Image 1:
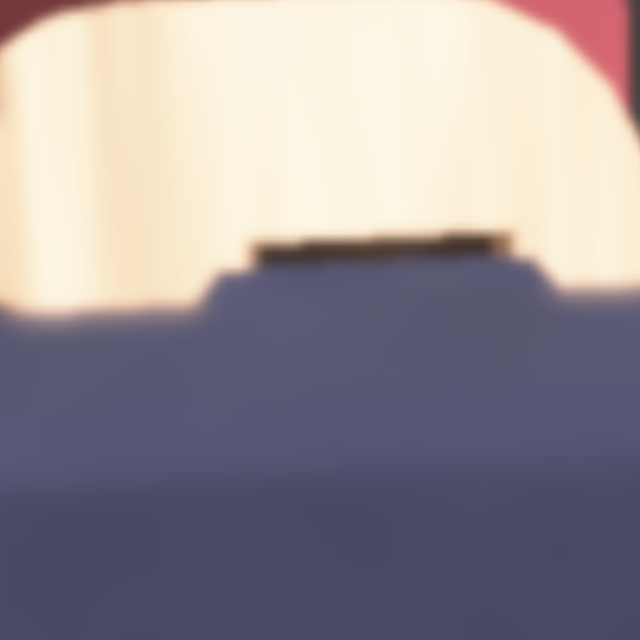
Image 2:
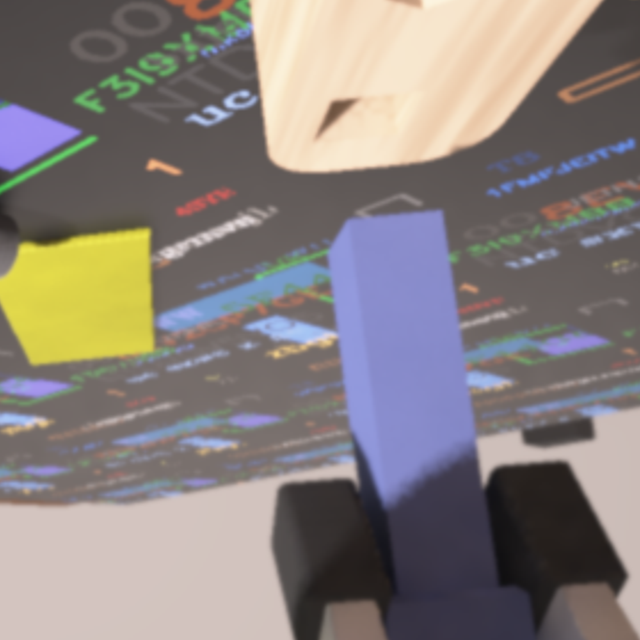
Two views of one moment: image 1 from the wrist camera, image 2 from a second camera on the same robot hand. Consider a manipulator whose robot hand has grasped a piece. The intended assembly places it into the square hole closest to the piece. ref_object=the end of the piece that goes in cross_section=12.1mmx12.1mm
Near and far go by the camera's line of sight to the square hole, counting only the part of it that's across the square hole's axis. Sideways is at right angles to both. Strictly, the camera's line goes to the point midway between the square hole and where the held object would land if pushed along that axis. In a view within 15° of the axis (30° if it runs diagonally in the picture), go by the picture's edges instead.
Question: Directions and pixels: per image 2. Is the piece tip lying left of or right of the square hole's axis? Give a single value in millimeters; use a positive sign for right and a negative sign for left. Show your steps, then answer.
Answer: Tip at [382, 232], square hole at [366, 118]
Gap along the axis ≈ 16.8 mm
Pushed straight in, it lands at [366, 118]
Its miss has a component of 0.2 px right
Scale that way ≈ 7.69 px/mm
Offset = 0.2 / 7.69 = 0.0 mm
So: 0.0
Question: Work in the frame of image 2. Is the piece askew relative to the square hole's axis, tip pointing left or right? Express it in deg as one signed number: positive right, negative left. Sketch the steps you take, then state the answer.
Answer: Tip at [382, 232]
50 mm back along its center line: [433, 600]
If it were straight, that would be at [434, 600]
The difference has a component of 0.3 px left
At about 8.34 px/mm, that's 0.3 / 8.34 = 0.0 mm
Its rear end leans asin(0.0 / 50) = 0° that way
So: 0
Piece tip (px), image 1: [382, 419]
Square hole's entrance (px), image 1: [381, 376]
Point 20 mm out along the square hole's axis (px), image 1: [382, 429]
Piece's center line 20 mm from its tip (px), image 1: [385, 491]
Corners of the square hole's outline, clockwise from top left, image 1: [235, 241], [515, 228], [522, 508], [250, 520]
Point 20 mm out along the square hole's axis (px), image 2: [385, 254]
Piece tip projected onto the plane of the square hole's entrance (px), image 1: [380, 376]
